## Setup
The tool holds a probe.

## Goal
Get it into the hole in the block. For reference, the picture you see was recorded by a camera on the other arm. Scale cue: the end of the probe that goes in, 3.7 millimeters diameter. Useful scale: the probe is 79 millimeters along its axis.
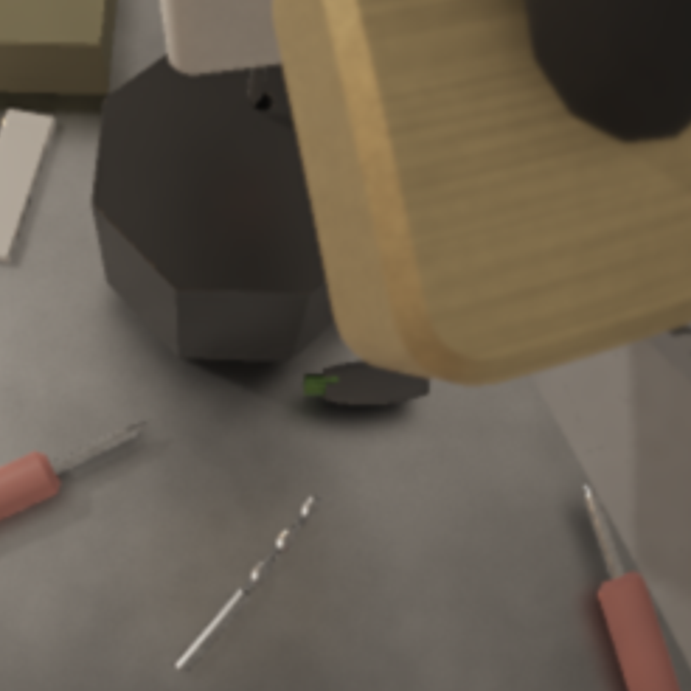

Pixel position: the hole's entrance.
(262, 100)
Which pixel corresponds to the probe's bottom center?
(253, 105)
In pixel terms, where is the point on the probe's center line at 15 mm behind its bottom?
(258, 69)
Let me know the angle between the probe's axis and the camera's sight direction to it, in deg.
33°
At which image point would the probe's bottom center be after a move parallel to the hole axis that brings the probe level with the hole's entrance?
(252, 110)
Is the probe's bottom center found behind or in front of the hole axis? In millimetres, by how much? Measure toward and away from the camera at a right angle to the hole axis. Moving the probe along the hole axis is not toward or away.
In front, 3.2 mm
